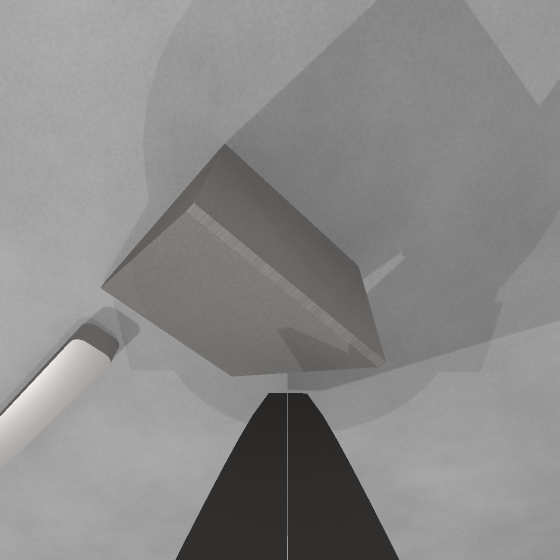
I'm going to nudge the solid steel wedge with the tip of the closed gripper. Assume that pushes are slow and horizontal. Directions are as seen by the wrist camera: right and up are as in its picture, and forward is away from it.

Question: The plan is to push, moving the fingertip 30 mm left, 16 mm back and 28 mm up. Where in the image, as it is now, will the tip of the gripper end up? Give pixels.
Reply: [184, 320]

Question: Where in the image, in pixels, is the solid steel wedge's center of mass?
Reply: [242, 282]

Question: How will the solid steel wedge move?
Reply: It slides, and turns clockwise by about 40° (seen from above).

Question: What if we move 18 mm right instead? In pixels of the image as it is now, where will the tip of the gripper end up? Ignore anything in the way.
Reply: [343, 400]

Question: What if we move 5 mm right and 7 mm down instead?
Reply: [303, 421]
